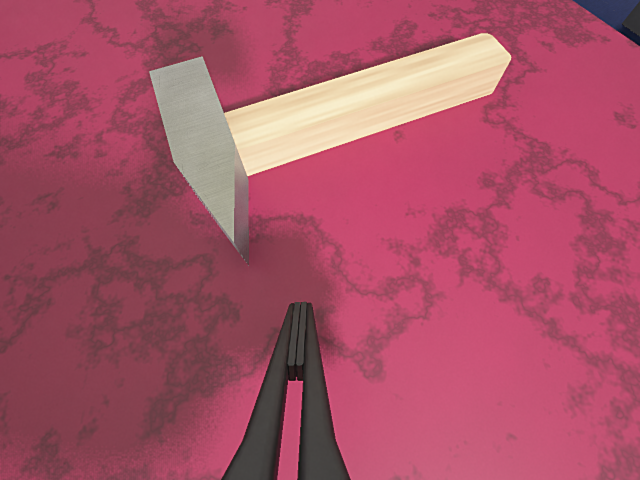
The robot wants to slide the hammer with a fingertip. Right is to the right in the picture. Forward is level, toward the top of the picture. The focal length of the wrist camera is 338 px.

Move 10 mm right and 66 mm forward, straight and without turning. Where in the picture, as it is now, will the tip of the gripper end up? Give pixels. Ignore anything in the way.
(324, 172)

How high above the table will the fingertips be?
16 mm

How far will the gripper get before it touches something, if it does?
All the way

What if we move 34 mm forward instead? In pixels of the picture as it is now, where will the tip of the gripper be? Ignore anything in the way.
(303, 232)
